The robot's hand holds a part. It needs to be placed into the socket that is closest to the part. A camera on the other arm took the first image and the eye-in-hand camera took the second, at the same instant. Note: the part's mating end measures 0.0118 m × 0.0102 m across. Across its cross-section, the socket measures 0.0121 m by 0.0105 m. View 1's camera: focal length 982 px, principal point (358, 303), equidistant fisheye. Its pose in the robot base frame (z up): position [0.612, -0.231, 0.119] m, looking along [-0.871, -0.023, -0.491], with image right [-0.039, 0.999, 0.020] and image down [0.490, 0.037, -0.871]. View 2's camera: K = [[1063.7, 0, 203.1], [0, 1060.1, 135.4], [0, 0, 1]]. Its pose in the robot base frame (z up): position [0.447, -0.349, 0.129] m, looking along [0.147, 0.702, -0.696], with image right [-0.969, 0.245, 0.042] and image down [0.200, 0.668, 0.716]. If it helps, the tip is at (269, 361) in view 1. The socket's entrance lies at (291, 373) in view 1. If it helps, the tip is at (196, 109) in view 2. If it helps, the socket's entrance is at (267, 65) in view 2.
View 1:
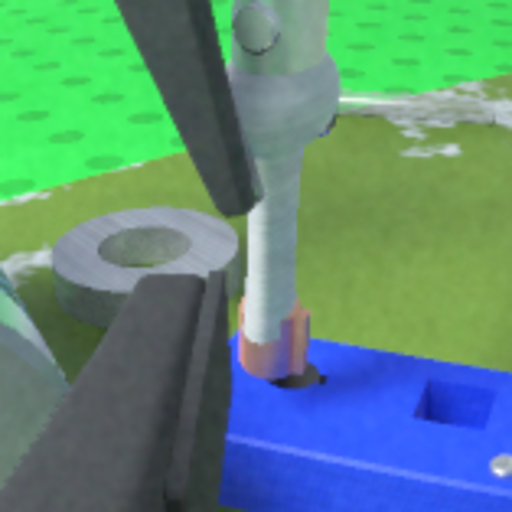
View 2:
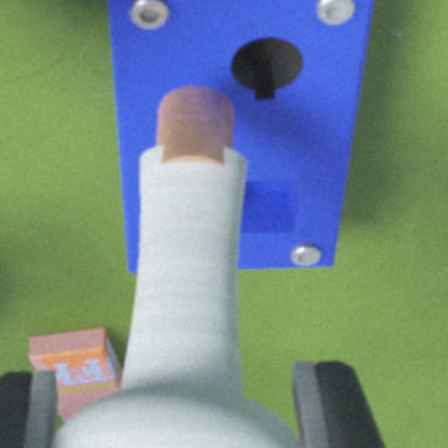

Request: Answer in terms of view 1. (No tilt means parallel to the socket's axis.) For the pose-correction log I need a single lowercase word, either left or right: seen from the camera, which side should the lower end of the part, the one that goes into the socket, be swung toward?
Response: right
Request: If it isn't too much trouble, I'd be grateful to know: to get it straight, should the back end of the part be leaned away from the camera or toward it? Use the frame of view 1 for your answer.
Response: Away
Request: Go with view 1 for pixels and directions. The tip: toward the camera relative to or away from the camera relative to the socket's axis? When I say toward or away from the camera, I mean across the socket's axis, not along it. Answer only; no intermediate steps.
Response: Toward
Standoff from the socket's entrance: 8.9 mm
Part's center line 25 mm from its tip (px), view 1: (272, 239)
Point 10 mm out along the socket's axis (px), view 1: (291, 328)
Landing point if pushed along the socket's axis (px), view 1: (270, 403)
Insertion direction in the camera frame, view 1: [-0.02, 0.87, 0.49]
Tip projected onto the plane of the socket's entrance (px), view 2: (194, 65)
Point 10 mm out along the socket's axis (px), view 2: (273, 114)
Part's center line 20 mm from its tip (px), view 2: (190, 230)
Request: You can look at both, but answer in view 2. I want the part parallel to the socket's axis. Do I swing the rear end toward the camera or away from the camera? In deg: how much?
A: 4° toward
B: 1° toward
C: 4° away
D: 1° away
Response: A
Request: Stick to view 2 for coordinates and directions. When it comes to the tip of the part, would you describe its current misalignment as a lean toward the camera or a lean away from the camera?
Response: Toward
